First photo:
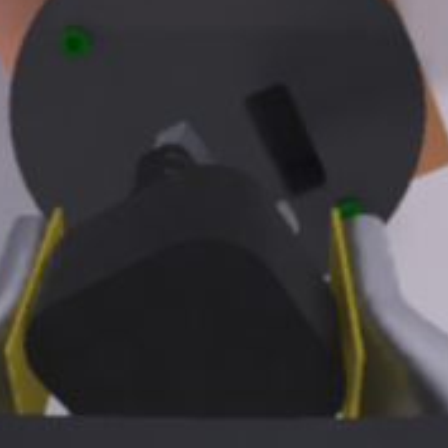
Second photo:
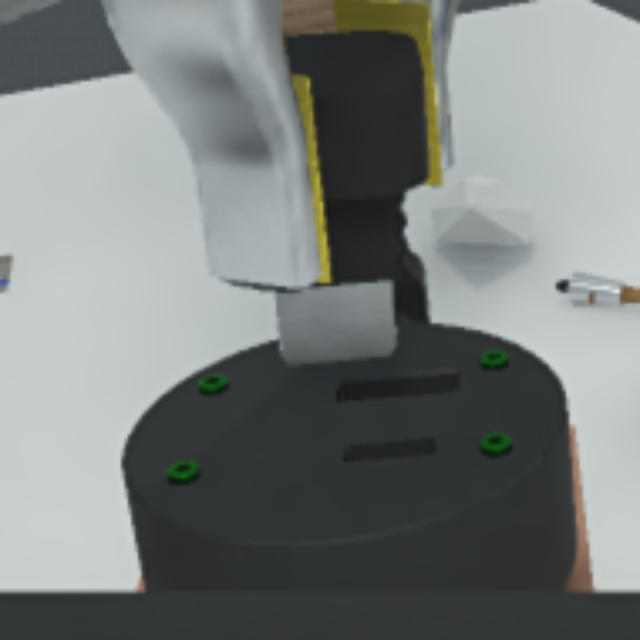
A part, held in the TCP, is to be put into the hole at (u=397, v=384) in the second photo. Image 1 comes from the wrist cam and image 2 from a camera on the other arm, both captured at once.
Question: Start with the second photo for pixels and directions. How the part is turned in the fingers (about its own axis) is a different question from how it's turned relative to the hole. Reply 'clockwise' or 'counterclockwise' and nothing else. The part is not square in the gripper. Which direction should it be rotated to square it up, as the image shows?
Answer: clockwise
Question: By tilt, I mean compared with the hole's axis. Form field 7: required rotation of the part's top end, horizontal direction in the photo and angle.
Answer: Left, 2.3°
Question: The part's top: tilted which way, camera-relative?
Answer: Toward the camera.
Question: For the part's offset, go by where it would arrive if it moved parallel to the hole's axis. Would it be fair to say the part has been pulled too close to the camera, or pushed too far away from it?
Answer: pulled
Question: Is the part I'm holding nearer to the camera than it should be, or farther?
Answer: It's nearer than it should be.
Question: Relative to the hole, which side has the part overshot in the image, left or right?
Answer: Left
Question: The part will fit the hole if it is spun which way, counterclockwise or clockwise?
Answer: clockwise
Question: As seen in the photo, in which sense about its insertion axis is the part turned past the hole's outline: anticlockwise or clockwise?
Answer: anticlockwise
